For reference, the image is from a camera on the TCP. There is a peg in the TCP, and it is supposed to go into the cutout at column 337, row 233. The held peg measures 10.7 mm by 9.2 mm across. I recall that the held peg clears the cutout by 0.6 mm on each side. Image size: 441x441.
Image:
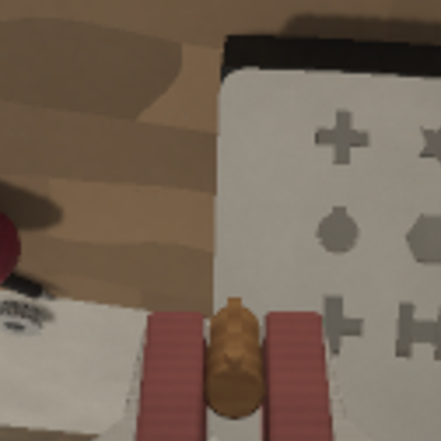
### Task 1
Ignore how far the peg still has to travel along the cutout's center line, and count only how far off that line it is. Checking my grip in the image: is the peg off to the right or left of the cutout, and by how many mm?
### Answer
Left, 18 mm

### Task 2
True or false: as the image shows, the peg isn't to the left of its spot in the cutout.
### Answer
False

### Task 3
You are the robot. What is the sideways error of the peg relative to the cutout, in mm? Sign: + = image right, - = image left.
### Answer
-18 mm

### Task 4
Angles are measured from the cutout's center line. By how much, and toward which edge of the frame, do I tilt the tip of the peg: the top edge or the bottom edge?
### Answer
5.4° toward the bottom edge

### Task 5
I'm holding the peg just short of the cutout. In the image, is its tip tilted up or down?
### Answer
Up

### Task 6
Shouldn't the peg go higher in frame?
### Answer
Yes

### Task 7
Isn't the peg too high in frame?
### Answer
No

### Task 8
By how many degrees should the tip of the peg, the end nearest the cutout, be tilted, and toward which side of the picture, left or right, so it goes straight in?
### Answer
7.1° to the right
